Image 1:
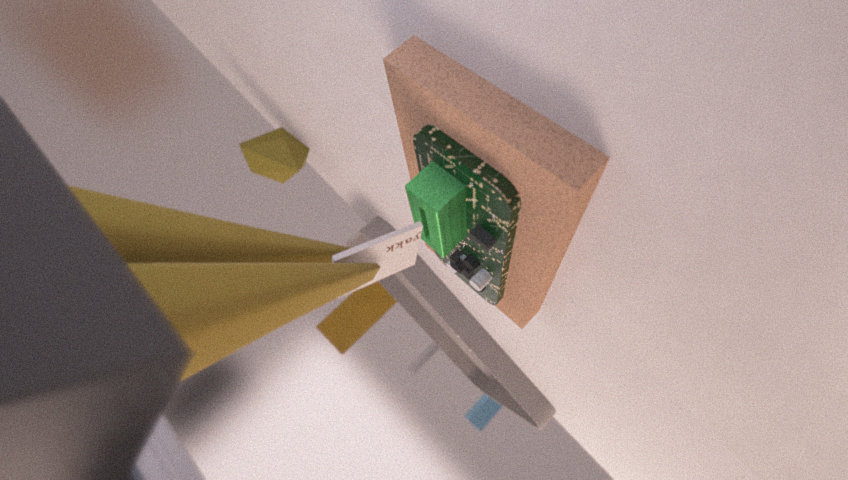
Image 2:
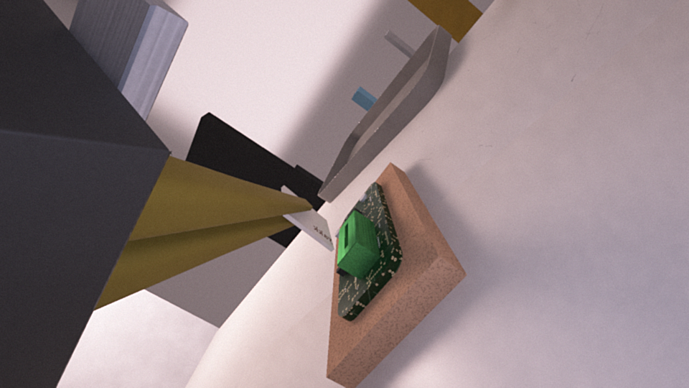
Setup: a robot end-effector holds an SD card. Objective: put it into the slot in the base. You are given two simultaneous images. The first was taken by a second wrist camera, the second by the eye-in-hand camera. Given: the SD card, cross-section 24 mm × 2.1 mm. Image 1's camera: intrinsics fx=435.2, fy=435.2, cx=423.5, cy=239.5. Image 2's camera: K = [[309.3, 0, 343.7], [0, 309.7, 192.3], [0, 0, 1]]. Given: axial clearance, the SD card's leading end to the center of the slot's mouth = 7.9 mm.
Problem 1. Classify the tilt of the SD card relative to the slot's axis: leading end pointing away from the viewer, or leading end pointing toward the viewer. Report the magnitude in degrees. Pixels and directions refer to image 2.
away, 21 degrees
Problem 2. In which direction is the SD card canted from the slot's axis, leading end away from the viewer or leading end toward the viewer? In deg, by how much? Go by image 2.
away, 21 degrees
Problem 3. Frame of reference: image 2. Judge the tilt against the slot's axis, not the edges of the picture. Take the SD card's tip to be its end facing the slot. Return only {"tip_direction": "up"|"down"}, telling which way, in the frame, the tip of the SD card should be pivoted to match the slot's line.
{"tip_direction": "up"}
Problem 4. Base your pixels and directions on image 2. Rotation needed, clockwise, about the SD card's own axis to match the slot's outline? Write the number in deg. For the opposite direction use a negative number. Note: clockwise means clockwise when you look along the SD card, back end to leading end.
0
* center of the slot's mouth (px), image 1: (425, 225)
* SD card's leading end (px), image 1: (417, 243)
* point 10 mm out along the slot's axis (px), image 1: (406, 243)
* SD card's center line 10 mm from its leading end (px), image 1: (393, 254)
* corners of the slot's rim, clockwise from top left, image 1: (418, 205), (425, 211), (431, 242), (425, 237)
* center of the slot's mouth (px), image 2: (346, 235)
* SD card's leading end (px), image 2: (329, 235)
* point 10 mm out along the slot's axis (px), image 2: (330, 224)
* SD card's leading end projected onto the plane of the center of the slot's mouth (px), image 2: (341, 243)
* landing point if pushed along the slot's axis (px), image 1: (432, 229)
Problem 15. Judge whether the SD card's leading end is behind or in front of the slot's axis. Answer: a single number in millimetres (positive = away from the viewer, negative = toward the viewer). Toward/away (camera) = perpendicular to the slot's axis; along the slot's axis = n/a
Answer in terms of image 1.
-3.9
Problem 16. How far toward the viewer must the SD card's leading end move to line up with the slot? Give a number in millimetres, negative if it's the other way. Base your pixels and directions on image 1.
-3.9
